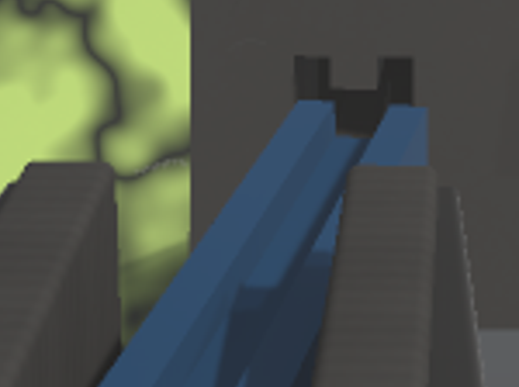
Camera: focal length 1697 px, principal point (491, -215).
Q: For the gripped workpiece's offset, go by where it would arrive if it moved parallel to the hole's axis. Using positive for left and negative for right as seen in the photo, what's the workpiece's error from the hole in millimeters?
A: -1.9 mm
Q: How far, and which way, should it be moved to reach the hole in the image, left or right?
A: 1.9 mm left
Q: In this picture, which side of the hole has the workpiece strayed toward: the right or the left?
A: It has strayed toward the right.
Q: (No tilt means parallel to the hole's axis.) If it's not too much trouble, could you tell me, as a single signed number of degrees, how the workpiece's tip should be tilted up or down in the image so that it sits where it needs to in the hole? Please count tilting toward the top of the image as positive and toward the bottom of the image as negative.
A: -7°
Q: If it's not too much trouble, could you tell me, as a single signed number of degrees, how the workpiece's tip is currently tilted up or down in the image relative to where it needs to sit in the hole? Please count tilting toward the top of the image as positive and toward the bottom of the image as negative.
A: +7°
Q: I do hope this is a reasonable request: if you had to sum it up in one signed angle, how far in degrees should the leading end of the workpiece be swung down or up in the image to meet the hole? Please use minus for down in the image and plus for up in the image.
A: -7°
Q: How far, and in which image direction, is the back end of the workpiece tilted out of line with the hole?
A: 8° to the left
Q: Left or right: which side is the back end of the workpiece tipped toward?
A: Left
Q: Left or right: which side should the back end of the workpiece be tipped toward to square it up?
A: Right
